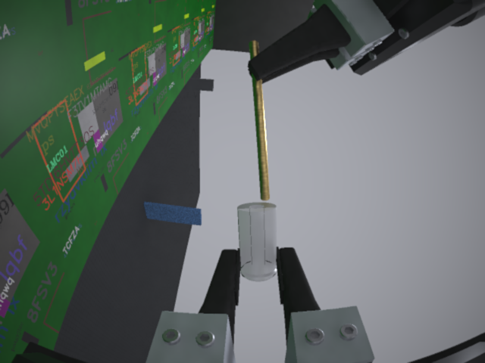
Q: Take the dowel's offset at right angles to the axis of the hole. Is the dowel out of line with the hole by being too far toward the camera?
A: No

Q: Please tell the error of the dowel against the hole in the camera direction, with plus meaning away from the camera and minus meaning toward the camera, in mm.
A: +10.0 mm

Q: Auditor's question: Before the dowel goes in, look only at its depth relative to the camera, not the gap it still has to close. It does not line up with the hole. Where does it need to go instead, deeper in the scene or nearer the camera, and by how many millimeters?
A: Nearer the camera, 10.0 mm

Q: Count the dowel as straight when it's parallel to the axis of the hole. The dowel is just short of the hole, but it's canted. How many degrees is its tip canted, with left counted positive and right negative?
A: -2°

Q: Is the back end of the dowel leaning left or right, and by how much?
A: Left, 2°

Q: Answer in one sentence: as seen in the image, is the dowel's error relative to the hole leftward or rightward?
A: Its error is rightward.

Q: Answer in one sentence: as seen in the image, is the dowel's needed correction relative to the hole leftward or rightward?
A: Its needed correction is leftward.

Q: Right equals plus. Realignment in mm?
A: -3.6 mm
